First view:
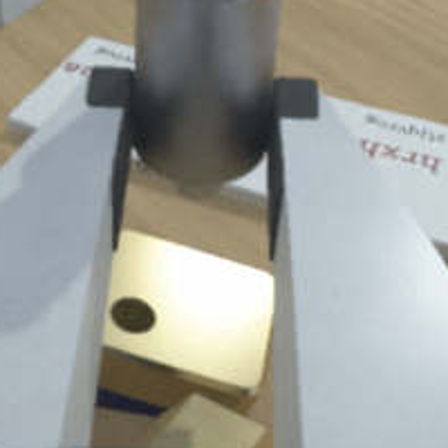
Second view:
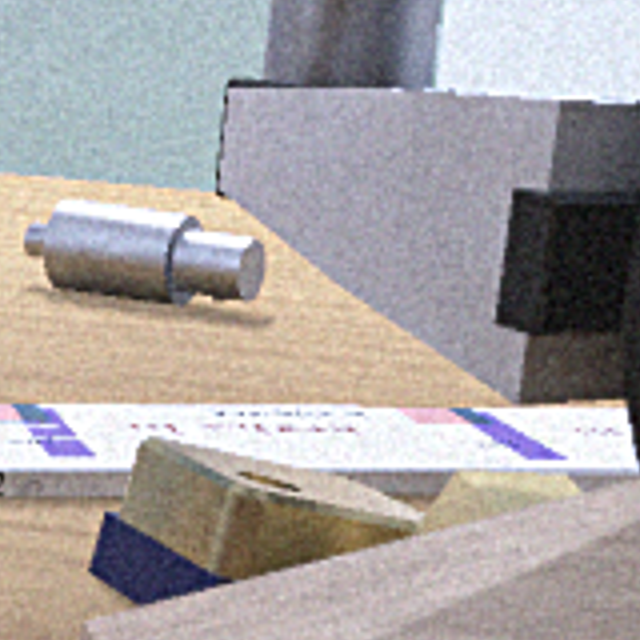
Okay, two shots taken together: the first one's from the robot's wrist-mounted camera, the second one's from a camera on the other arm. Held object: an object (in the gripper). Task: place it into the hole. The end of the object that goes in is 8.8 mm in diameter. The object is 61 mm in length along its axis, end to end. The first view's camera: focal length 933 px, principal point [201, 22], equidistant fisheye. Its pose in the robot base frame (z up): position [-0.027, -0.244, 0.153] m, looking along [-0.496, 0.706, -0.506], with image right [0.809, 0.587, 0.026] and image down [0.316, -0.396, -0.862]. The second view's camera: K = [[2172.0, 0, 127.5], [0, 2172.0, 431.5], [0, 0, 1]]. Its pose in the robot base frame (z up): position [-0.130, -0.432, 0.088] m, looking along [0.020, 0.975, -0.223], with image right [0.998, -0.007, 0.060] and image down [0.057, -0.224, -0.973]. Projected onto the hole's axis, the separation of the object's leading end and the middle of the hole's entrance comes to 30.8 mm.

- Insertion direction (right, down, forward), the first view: [-0.26, 0.81, 0.52]
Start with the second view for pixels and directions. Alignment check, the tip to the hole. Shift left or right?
Right
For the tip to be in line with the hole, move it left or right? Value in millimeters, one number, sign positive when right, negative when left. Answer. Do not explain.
1
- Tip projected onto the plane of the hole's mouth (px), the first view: [157, 294]
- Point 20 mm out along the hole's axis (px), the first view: [157, 246]
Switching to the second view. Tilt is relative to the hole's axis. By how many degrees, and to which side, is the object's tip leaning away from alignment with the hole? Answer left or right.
9 degrees, right
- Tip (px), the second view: [325, 254]
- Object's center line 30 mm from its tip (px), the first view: [206, 40]
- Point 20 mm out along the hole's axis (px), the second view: [310, 336]
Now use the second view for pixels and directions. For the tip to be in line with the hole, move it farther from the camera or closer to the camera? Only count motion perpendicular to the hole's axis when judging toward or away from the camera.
Closer
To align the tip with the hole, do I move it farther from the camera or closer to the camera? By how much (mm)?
Closer, 8 mm
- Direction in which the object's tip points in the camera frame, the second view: [-0.10, 0.97, 0.24]
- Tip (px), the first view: [197, 184]
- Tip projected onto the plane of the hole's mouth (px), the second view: [262, 472]
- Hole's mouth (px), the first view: [133, 315]
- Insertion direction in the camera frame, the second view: [-0.27, 0.96, 0.11]
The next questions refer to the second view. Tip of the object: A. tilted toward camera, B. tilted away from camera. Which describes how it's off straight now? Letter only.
B
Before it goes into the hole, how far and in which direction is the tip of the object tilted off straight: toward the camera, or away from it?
8° away from the camera
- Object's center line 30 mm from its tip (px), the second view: [353, 28]
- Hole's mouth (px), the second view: [268, 481]
